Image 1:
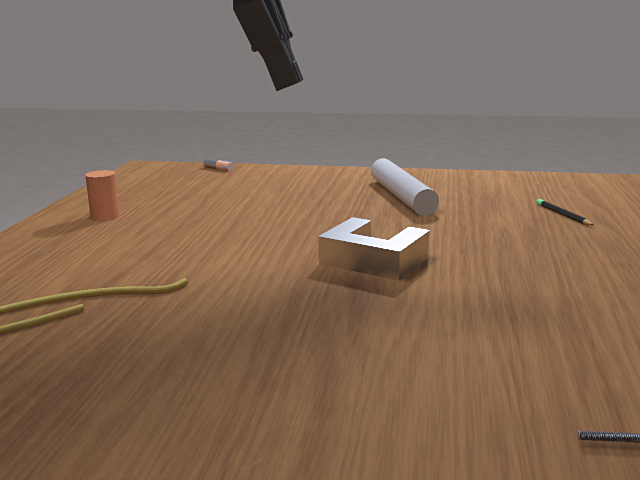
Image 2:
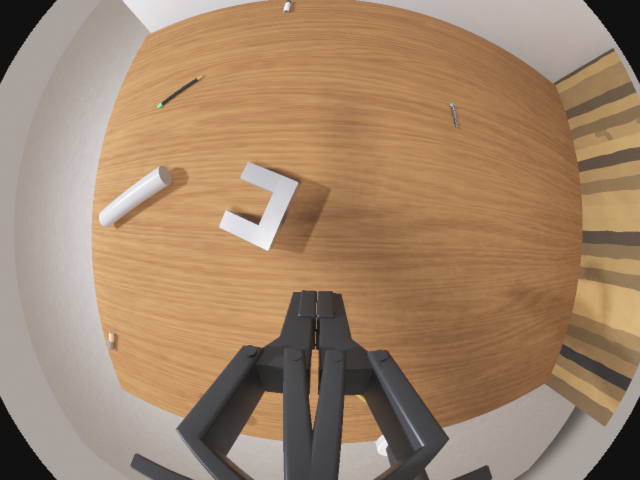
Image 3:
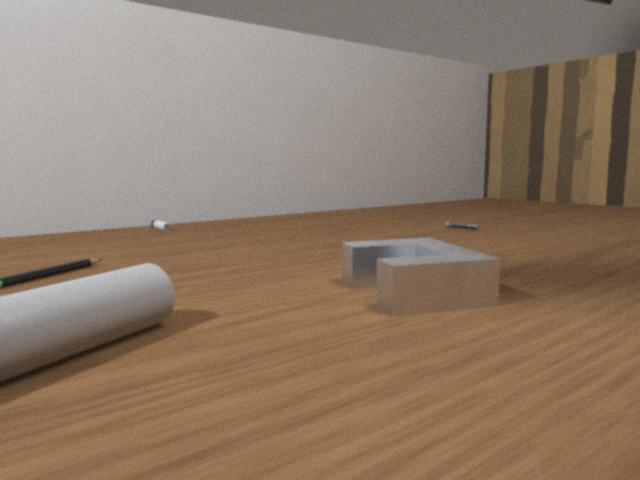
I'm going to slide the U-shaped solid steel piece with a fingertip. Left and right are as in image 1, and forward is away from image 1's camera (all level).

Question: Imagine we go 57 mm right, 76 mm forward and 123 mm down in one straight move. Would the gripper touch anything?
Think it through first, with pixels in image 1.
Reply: Path of the gripper's tip: (290, 85) to (352, 198)
Height above the table: 186 mm to 64 mm
Nothing is in the way.
Answer: No
